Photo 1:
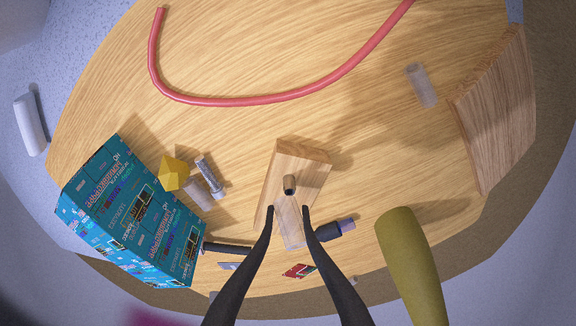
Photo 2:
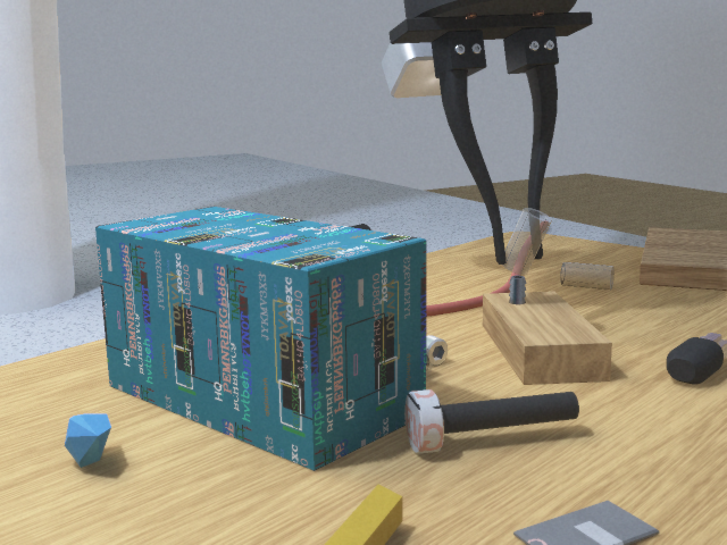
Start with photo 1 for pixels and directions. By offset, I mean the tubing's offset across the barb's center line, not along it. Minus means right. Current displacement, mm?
3.6 mm
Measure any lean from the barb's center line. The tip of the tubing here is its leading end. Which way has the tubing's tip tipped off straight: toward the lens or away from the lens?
Toward the lens, by 18°.
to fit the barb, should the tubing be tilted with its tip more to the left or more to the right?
right
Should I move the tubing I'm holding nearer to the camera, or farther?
I should move it nearer.
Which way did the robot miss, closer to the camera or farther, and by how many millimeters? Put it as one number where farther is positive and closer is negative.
+1.8 mm
